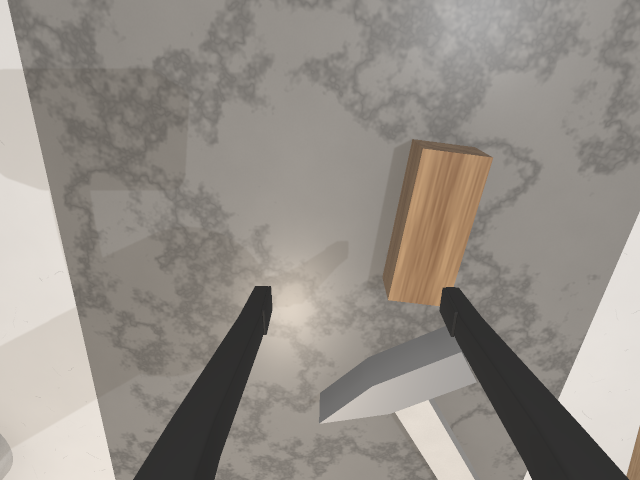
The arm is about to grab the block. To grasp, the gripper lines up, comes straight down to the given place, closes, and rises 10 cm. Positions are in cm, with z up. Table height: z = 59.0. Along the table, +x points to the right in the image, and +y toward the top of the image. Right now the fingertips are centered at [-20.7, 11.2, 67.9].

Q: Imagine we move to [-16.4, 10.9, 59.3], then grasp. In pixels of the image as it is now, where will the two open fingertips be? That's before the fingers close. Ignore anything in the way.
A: [368, 220] and [476, 221]

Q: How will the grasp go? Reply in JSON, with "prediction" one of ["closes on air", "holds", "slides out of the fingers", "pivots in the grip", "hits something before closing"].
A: {"prediction": "holds"}

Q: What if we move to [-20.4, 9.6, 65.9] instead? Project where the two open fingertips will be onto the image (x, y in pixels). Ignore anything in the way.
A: [286, 304] and [429, 305]

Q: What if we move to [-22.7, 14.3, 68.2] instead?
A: [205, 221] and [393, 222]
